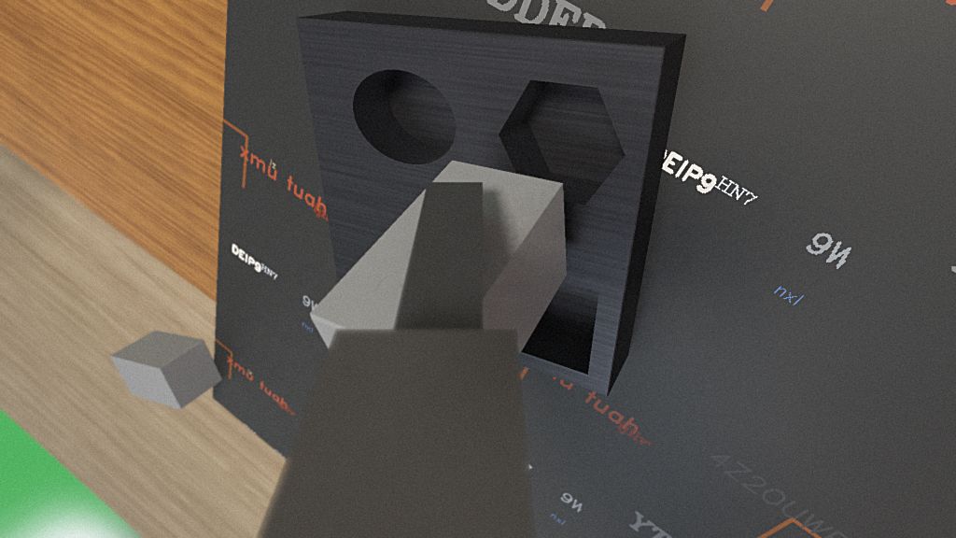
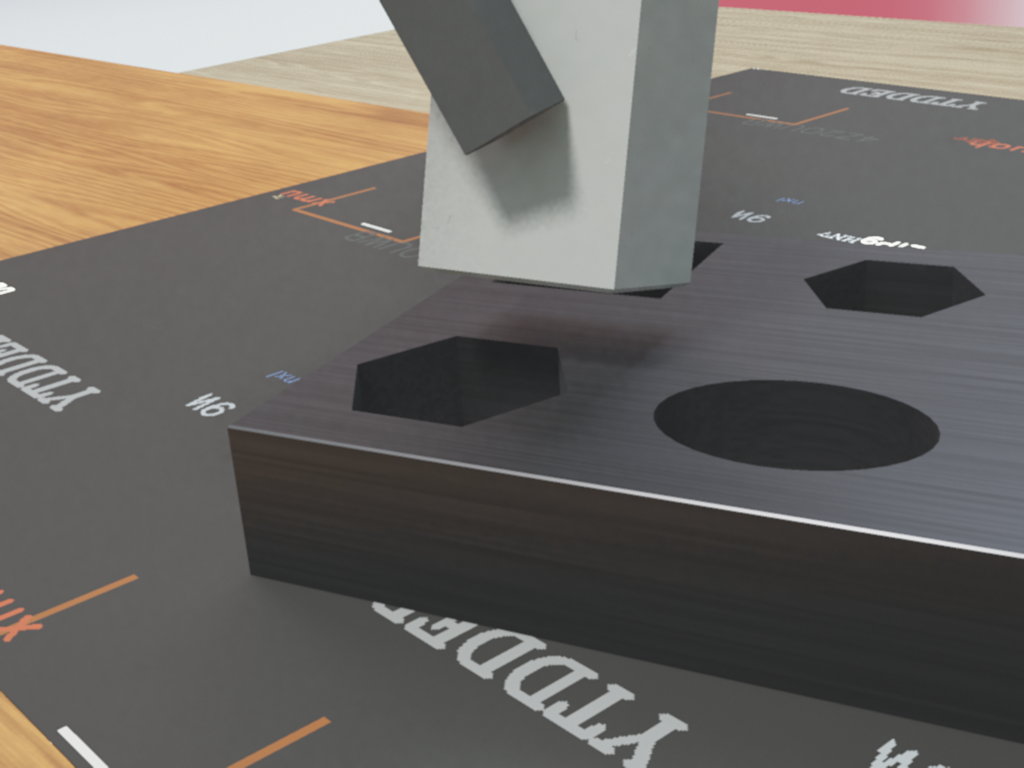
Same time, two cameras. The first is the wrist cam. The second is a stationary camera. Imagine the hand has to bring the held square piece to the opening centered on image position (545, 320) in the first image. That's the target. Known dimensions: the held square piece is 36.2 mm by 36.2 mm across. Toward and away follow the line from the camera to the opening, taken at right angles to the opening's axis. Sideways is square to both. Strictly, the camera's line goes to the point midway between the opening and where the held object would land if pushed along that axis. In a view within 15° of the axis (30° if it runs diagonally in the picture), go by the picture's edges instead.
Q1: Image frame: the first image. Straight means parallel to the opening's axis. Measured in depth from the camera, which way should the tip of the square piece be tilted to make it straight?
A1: Away from the camera

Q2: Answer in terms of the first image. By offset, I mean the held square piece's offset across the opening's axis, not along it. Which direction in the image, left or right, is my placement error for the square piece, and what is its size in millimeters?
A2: Left, 32 mm

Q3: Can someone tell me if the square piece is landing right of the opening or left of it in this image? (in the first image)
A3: It's landing left of it.

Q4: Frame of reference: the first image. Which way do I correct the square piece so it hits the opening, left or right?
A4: right

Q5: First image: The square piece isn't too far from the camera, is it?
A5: No, it isn't.

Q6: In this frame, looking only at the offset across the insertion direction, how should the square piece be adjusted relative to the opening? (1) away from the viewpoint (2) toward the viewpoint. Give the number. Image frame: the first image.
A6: 1

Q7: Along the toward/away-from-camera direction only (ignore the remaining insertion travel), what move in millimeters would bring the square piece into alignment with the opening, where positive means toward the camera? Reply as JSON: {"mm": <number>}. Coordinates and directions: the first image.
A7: {"mm": -31}
